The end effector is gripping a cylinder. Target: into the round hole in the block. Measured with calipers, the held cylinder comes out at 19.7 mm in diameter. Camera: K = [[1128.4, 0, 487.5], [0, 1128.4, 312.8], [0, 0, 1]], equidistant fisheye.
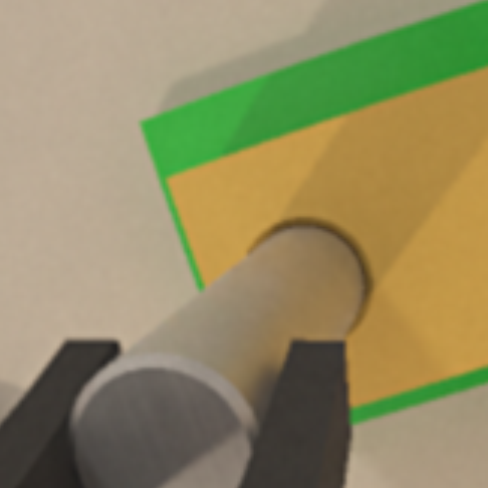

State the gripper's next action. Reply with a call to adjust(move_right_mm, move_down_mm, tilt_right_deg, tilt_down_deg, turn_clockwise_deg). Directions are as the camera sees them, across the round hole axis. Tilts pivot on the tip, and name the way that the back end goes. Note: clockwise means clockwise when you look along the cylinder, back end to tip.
adjust(0.0, -0.1, 0, 0, 0)
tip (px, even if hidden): [306, 284]
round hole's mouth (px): [306, 283]
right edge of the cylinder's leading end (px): [358, 284]
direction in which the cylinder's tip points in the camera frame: [0.00, -0.21, 0.98]
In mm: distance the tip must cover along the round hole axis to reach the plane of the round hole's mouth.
Unclear from nearly end-on: probably 0 to 10 mm. A look from the side would settle it.
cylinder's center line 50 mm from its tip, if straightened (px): [243, 359]
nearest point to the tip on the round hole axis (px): [306, 283]
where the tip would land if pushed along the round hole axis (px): [306, 284]
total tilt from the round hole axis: 0 deg
